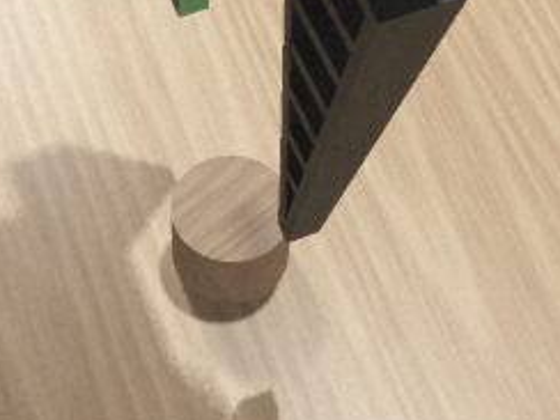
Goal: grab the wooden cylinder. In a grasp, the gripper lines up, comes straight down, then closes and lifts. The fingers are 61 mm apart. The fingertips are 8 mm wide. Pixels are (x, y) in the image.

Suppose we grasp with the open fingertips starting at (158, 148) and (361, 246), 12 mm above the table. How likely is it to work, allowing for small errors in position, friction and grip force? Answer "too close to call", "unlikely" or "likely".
too close to call
